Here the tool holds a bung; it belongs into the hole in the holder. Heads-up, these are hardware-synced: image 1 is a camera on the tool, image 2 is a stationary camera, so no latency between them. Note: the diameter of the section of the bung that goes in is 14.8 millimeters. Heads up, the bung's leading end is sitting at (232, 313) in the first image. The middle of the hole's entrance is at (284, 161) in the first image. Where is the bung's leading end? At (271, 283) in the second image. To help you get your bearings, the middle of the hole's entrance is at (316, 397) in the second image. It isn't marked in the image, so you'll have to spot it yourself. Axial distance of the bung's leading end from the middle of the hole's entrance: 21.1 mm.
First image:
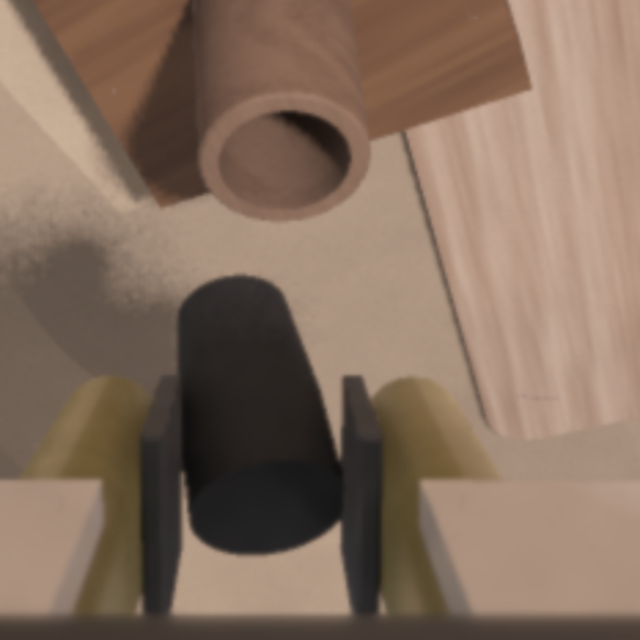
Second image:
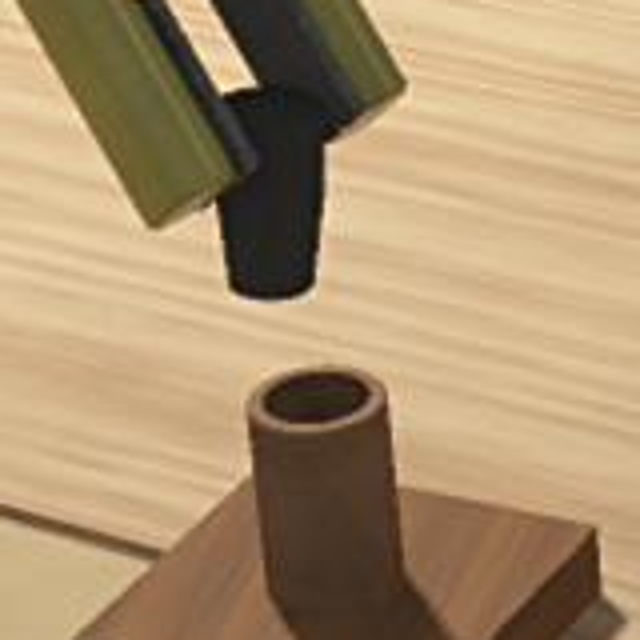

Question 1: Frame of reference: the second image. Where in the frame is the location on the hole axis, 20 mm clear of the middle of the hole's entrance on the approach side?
(302, 268)
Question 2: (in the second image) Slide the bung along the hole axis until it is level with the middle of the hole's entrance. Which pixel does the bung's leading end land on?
(286, 420)
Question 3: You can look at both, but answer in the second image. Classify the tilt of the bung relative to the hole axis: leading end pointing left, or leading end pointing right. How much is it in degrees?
Left, 5°
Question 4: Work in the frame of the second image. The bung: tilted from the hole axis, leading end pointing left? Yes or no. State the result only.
Yes
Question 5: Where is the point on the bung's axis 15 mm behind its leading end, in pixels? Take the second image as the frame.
(269, 180)
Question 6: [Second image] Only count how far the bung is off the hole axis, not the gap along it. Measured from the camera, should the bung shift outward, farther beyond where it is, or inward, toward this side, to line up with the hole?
Outward
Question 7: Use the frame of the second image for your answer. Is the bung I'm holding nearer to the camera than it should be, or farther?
It's nearer than it should be.
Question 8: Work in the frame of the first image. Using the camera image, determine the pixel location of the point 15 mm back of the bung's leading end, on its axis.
(253, 424)
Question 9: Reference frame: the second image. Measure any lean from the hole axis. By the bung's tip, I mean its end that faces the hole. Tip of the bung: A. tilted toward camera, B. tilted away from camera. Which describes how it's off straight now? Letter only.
A
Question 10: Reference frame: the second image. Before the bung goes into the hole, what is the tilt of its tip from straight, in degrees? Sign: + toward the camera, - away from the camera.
+3°
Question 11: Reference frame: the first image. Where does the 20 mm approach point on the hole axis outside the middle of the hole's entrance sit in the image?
(296, 290)
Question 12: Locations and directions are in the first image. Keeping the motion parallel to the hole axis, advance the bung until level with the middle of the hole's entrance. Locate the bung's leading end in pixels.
(225, 176)
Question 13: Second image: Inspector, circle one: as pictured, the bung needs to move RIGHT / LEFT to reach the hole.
Right
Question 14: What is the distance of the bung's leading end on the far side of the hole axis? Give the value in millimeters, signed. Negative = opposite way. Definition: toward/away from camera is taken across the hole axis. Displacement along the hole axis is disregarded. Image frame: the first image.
1.6
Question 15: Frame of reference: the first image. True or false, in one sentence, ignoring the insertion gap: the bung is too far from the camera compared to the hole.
True, it is too far from the camera.
